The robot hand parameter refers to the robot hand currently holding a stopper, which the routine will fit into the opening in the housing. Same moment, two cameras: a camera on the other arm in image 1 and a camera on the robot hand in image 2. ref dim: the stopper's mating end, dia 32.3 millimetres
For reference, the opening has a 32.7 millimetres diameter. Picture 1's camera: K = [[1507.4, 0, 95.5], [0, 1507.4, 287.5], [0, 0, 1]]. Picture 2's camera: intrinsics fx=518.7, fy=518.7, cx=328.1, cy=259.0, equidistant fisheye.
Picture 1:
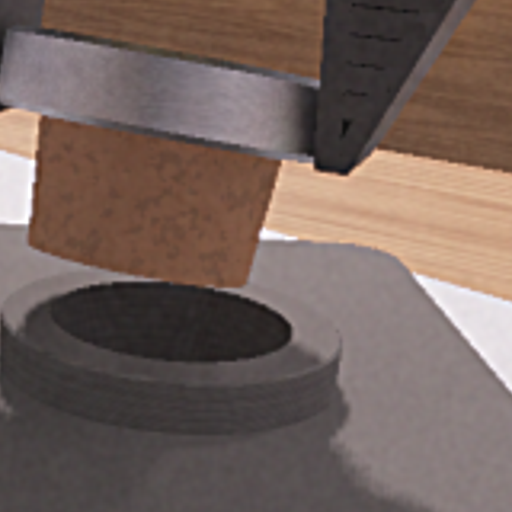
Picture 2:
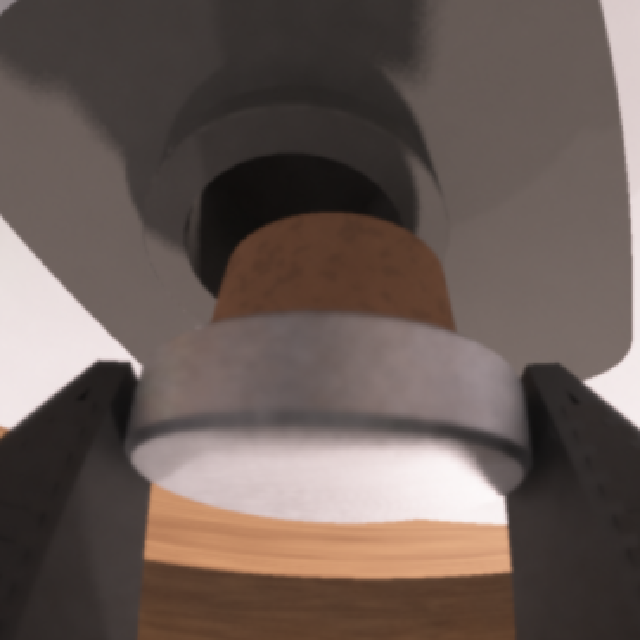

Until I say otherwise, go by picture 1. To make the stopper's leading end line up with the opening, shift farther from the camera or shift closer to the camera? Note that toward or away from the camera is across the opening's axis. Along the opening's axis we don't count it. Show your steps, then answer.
Picture 1: leading end at (136, 262), opening at (171, 318)
Picture 2: leading end at (335, 288), opening at (293, 251)
Let g be the gap along the axis, d the offset away from picture 1's camera, and s the offset to the right in picture 1
s ≈ -5.4 mm
In picture 1 it looks 7.1 mm out along the axis: 0.95 g + 0.32 d = 7.1
In picture 2 it looks 4.5 mm out along the axis: 0.63 g + 0.71 d + 0.31 s = 4.5
Solving: g = 6.5 mm, d = 2.9 mm
=> Closer

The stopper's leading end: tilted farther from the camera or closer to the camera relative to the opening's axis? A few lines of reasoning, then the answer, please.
If it were straight, the stopper would be seen about 73° from end-on
It's seen about 84° from end-on
Its rear end leans 84 - 73 = 11° farther from the camera, so its leading end points closer to the camera
=> Closer

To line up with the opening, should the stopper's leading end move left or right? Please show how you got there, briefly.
Leading end at (136, 262), opening at (171, 318)
Gap along the axis ≈ 6.6 mm
Pushed straight in, it lands at (132, 308)
Its miss has a component of 39.6 px left
Scale that way ≈ 7.39 px/mm
Offset = 39.6 / 7.39 = 5.4 mm
=> Right

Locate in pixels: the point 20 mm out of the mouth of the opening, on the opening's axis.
(185, 174)

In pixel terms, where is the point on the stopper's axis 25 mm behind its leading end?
(171, 78)

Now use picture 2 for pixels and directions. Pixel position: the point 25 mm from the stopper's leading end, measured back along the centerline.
(327, 465)

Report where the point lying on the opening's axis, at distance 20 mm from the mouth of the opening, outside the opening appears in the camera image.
(285, 358)

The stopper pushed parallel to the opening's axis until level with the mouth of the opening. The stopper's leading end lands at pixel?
(334, 257)
